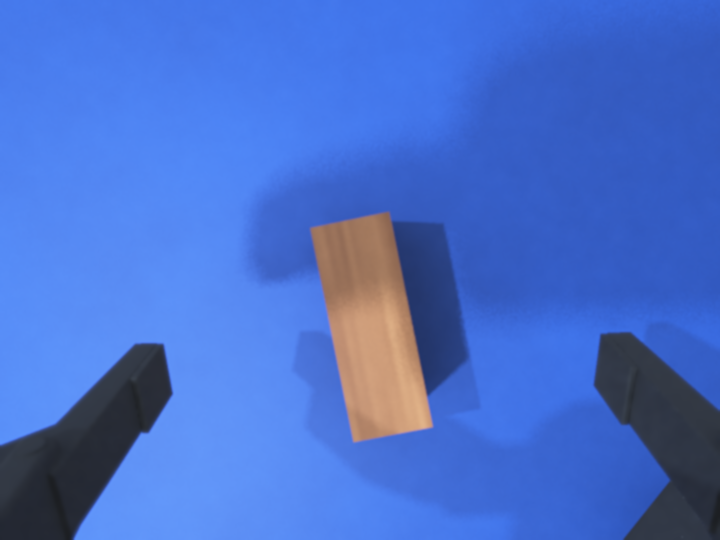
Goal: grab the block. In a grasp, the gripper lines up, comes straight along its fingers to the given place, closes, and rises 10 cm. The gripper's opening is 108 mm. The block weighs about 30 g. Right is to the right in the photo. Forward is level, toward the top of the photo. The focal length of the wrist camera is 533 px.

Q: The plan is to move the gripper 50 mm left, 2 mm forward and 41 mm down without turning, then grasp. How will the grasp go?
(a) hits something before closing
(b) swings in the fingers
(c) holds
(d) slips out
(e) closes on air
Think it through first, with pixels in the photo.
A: Open fingertips: [68, 339] and [390, 332]
Their height above the table: 15 mm
Way in: a finger hits the block at [400, 386].
Answer: a

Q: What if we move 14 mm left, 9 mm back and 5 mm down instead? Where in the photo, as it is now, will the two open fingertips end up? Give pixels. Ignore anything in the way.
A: [124, 399] and [535, 391]

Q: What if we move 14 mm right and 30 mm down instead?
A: [252, 350] and [604, 342]

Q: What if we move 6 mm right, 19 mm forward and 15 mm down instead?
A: [209, 292] and [594, 282]

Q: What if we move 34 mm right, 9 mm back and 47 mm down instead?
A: [320, 370] and [642, 363]
